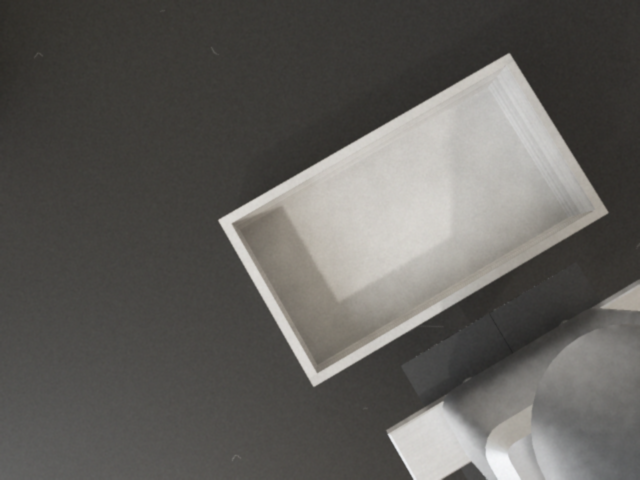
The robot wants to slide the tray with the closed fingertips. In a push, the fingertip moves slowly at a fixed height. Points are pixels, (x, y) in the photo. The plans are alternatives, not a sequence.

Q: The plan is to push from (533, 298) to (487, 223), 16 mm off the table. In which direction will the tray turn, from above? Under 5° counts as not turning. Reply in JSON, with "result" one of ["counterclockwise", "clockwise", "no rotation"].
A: {"result": "counterclockwise"}

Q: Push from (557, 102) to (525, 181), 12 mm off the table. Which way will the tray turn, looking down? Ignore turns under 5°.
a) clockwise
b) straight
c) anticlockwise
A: a

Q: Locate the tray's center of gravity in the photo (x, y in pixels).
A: (406, 221)

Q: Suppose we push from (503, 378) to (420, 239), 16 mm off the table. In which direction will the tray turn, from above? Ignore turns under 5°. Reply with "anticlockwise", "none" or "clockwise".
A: none

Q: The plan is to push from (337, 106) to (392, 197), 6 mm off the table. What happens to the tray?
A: It slides along with almost no turn.

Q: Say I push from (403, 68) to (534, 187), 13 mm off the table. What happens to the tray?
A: It slides, and turns clockwise by about 40° (seen from above).

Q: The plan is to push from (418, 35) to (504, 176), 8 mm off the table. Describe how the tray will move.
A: It slides, and turns clockwise by about 30° (seen from above).
